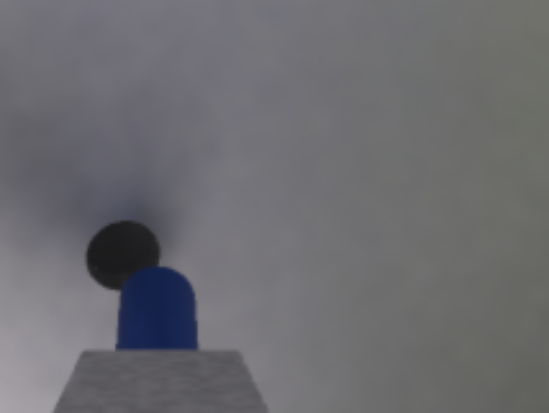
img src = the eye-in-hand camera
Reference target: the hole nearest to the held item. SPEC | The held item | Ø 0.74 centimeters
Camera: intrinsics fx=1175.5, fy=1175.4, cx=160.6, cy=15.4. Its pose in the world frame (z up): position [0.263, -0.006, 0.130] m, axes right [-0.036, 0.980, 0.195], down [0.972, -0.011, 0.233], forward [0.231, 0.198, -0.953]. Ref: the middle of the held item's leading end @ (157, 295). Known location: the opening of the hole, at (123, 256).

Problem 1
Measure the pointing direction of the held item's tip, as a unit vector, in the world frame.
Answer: [0.00, 0.19, -0.98]
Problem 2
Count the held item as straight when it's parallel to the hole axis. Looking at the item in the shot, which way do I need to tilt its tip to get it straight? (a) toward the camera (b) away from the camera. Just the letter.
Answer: a
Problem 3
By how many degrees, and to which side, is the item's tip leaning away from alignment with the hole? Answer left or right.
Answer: 10.5 degrees, right
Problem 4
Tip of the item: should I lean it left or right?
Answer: Left.
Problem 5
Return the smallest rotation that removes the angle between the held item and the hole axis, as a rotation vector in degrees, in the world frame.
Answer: [-11, 0, 0]
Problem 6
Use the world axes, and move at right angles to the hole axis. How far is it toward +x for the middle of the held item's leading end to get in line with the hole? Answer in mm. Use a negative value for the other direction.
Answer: -1.9
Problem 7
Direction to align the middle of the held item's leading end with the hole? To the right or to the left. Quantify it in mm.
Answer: left, 1.7 mm
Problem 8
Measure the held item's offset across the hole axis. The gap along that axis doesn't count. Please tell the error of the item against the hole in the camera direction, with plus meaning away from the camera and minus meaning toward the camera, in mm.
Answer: +2.7 mm
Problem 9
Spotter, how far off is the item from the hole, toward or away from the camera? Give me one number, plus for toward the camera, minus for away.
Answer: -2.7 mm
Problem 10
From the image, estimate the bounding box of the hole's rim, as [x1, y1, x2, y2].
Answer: [85, 220, 160, 290]
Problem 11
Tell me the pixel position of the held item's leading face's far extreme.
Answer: (166, 318)
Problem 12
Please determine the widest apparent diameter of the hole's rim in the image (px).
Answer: 76 px
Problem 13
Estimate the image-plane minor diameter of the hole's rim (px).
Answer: 68 px
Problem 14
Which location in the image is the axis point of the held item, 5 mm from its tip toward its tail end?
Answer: (157, 320)
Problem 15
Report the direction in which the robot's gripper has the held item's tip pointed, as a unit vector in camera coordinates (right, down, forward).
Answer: [0.00, -0.24, 0.97]
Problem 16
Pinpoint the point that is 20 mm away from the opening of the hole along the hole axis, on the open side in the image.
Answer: (161, 355)
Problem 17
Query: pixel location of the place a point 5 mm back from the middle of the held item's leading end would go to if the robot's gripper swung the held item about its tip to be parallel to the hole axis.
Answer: (167, 320)
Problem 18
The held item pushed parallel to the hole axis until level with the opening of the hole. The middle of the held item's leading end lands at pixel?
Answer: (147, 272)
